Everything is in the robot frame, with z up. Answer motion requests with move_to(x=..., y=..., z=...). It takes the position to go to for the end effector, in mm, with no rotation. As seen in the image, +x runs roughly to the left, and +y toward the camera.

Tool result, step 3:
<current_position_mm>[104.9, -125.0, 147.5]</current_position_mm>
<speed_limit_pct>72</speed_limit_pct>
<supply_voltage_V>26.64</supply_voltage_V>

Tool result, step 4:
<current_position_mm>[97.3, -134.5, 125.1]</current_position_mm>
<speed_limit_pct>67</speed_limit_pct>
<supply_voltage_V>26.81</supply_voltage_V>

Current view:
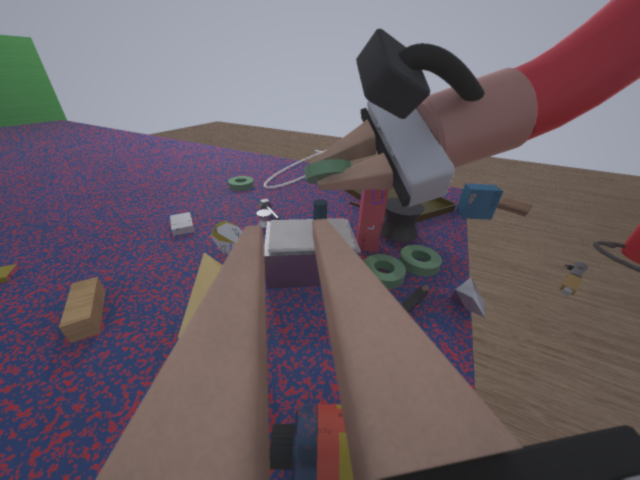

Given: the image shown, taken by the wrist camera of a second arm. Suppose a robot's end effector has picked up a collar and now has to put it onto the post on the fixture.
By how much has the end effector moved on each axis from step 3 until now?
[-7.6, -9.5, -22.4]
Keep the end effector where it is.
move_to(x=97.3, y=-134.5, z=125.1)
